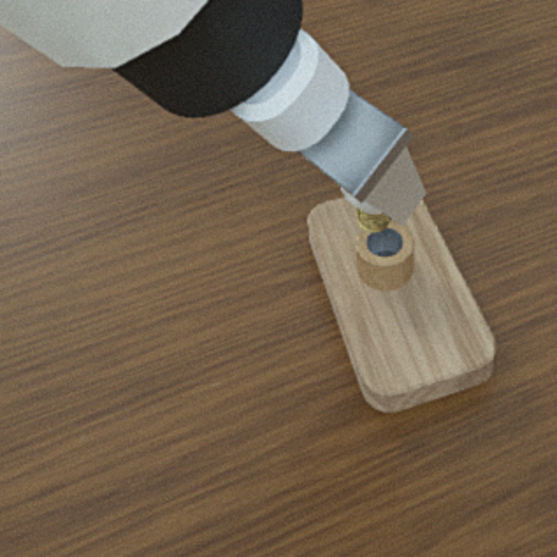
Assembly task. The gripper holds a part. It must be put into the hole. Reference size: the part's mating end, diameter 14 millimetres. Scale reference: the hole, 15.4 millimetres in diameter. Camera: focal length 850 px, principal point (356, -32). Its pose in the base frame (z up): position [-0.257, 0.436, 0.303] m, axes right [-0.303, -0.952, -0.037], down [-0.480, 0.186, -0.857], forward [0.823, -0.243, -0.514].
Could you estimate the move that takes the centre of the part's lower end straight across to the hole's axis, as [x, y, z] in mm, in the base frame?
[0.1, -4.3, 0.0]
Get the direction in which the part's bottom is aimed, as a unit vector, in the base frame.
[0.21, -0.03, -0.98]
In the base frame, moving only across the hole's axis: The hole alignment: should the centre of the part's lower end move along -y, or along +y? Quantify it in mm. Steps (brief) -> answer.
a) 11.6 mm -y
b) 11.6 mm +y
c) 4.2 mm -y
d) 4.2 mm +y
Move right ≈ 4.0 mm, along [-0.30, -0.95, 0.00]
Move farther from the camera ≈ 1.4 mm, along [0.95, -0.30, 0.00]
y: 4.0 × -0.95 + 1.4 × -0.3 = -4.2 mm
Answer: c
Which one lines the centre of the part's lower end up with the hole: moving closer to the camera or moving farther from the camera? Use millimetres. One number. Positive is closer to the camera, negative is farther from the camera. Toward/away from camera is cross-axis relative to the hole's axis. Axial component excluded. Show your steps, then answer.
Bottom at (374, 217), hole at (384, 242)
Gap along the axis ≈ 16.0 mm
Pushed straight in, it lands at (375, 245)
Its miss has a component of 2.7 px closer to the camera
Scale that way ≈ 1.93 px/mm
Offset = 2.7 / 1.93 = 1.4 mm
Answer: -1.4
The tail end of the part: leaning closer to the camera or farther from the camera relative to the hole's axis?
Closer
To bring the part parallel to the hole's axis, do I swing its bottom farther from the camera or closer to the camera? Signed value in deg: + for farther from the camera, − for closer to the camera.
-12
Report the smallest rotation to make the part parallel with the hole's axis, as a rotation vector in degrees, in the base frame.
[2, 12, 0]
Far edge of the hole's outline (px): (384, 227)
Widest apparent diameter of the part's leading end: 34 px
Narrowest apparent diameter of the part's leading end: 30 px
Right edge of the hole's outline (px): (403, 241)
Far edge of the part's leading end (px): (373, 202)
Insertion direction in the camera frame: [0.04, 0.86, 0.51]
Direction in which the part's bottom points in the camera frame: [0.00, 0.73, 0.68]
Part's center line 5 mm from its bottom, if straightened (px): (373, 208)
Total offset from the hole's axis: 4.3 mm
